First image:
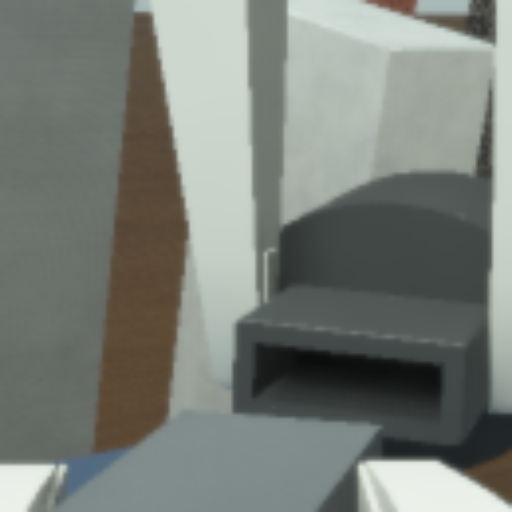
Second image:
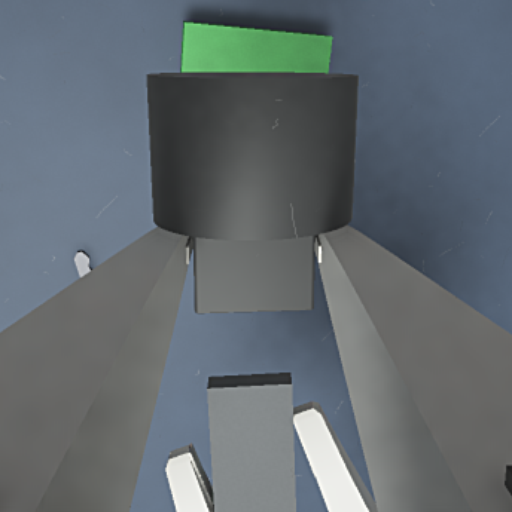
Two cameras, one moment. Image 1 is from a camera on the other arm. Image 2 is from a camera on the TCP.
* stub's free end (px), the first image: (280, 442)
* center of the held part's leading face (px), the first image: (346, 382)
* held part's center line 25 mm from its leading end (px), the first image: (392, 338)
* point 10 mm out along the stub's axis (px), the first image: (303, 419)
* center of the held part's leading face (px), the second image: (253, 301)
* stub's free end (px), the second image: (249, 380)
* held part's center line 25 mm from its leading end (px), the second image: (253, 208)
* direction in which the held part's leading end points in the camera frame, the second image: [-0.01, 0.98, 0.18]
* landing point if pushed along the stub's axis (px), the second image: (257, 382)
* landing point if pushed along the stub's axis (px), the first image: (298, 432)
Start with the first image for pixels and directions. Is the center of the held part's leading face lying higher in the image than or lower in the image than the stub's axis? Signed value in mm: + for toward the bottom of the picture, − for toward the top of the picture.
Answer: -1.3
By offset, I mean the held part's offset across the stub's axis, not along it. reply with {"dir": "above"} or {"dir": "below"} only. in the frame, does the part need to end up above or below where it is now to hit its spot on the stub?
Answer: {"dir": "below"}
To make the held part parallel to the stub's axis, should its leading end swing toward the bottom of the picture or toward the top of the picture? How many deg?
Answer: 1 degree up
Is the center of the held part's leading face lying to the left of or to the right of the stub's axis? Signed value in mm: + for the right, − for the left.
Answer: 2.1
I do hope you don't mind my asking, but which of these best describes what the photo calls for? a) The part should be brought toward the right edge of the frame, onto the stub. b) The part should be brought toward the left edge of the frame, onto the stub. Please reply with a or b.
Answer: b
